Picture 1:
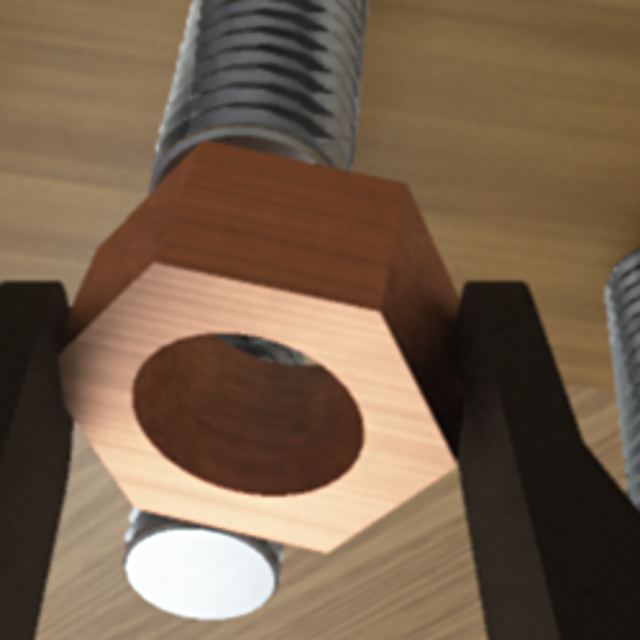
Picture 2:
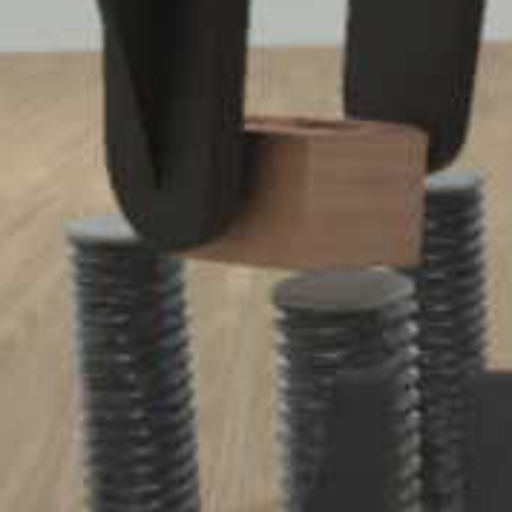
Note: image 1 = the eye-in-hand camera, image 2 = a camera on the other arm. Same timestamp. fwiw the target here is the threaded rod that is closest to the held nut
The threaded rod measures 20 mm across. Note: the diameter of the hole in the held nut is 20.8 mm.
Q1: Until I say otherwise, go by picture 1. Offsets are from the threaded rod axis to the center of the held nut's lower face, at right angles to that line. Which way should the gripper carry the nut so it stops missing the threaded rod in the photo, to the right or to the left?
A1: It should carry it to the left.
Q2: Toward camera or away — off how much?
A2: 5.2 mm away from the camera.
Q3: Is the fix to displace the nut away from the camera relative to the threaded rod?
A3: No
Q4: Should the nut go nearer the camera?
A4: Yes
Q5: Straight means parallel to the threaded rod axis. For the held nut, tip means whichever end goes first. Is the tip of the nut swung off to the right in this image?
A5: Yes.
